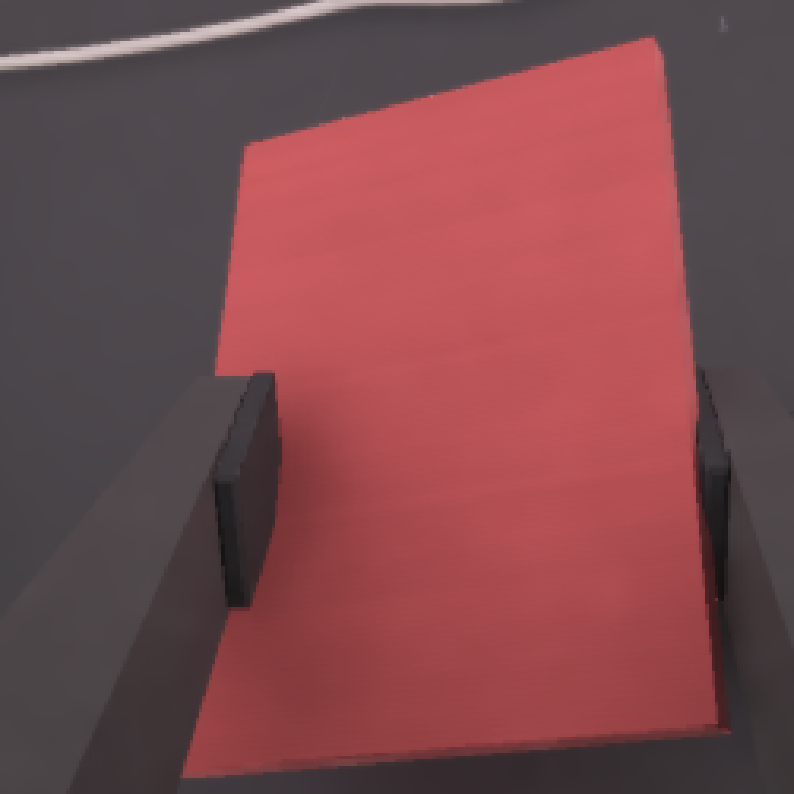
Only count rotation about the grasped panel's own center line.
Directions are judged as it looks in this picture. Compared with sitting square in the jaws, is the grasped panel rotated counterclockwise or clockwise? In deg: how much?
22.4° counterclockwise
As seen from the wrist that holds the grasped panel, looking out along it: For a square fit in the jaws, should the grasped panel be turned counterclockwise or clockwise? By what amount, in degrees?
22.4° clockwise
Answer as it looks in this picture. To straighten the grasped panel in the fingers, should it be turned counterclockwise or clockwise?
Clockwise
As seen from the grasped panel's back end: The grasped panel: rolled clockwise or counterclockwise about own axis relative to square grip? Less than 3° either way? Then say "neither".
Counterclockwise
